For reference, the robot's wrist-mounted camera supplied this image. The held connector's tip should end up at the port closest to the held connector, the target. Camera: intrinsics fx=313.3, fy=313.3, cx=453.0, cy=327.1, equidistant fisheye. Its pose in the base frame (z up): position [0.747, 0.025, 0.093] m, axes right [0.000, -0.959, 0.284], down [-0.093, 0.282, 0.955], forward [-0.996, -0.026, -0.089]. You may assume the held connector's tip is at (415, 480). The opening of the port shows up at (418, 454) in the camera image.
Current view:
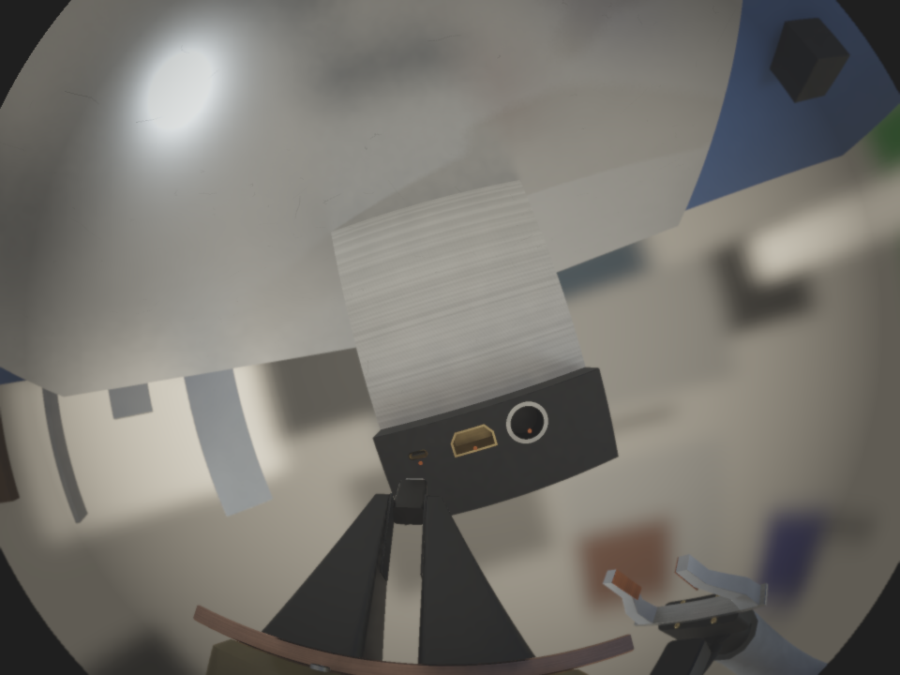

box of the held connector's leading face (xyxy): [405, 477, 424, 483]

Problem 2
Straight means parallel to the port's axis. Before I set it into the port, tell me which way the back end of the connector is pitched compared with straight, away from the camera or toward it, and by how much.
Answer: Away from the camera by 2°

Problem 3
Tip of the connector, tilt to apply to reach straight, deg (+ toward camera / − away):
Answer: -2°

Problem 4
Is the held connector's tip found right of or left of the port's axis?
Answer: right

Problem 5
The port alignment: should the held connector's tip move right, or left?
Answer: left
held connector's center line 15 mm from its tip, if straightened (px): (410, 494)
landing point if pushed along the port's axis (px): (421, 461)
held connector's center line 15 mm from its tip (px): (412, 496)

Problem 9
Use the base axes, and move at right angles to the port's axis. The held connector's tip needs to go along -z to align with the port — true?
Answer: yes
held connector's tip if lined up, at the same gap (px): (411, 472)

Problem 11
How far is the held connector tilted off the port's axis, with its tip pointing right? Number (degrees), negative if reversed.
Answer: -3

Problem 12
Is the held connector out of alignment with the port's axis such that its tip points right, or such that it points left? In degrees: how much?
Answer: 3° left
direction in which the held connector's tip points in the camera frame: [-0.04, 0.05, 1.00]

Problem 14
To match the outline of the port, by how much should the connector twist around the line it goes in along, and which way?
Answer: Anticlockwise, 16°.

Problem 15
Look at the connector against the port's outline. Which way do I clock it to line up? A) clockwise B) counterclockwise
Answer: B

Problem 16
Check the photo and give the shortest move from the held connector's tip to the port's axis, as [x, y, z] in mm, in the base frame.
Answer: [0.0, 0.5, -3.8]

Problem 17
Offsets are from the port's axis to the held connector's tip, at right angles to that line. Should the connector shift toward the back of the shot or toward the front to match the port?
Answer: Toward the front

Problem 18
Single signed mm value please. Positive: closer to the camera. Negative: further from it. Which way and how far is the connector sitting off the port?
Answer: -2.8

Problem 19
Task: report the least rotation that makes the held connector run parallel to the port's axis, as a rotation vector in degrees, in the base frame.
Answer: [0, 3, 1]

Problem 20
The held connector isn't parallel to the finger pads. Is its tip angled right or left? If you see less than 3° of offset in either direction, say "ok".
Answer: ok
